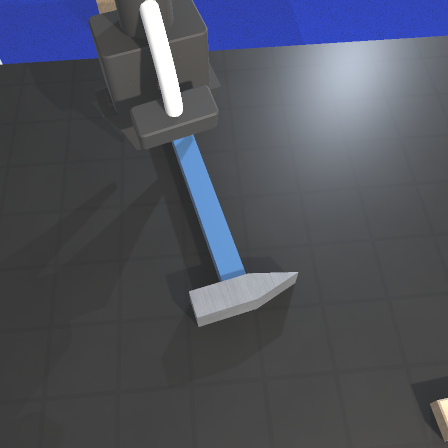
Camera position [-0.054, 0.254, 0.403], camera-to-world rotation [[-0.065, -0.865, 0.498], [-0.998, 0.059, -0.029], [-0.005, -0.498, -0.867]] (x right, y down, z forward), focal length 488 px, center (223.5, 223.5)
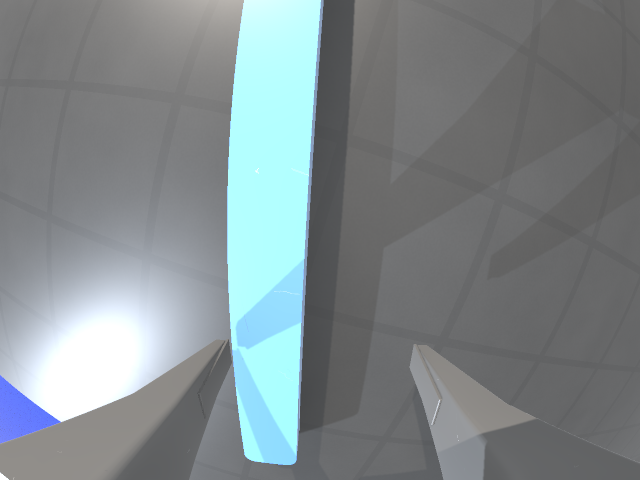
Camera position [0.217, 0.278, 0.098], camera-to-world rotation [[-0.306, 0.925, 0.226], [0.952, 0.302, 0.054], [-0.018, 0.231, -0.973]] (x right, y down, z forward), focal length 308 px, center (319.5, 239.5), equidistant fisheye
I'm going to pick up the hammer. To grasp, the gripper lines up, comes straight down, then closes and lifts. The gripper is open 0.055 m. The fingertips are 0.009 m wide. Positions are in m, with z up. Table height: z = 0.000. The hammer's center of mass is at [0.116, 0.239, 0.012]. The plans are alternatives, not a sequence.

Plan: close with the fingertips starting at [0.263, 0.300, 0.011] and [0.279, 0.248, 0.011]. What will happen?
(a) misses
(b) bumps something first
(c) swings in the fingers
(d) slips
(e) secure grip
c

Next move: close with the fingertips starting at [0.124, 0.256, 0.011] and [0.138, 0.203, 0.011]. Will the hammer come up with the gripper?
Yes.

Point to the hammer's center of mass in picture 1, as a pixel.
[229, 278]

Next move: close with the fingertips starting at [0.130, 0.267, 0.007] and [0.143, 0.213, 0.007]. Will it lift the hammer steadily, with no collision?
Yes

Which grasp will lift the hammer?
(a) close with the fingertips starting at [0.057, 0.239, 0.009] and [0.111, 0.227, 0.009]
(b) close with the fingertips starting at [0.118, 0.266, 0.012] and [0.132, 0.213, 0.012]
(b)
